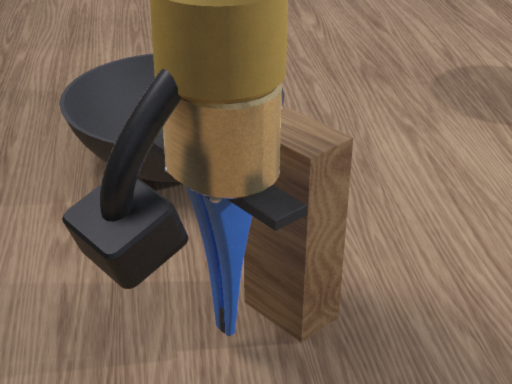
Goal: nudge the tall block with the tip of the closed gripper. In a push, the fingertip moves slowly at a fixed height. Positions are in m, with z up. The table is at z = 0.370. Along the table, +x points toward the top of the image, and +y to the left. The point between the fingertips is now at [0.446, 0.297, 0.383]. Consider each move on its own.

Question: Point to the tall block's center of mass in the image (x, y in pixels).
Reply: [294, 227]

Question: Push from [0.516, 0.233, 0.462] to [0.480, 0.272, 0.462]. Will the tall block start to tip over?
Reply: Yes.

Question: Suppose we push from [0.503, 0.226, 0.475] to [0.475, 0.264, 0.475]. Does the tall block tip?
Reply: Yes.
